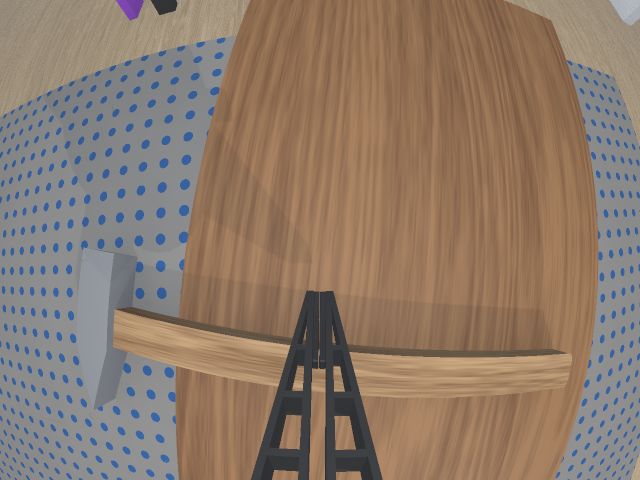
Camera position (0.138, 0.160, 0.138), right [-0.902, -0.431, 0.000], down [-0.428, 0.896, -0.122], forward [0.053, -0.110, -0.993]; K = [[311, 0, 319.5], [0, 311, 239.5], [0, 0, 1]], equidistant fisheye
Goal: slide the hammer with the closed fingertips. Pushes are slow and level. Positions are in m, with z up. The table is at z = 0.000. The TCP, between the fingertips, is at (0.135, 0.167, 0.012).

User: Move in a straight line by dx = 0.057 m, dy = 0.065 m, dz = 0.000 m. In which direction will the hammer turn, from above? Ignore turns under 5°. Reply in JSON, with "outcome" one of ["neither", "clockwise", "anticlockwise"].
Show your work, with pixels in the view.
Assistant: The push goes from (319, 295) to (147, 361).
In the view, it goes mostly left.
The center of mass is at (135, 326).
The push's line passes below the center of mass.
Pushing left, below the center of mass, turns it clockwise.
Answer: {"outcome": "clockwise"}
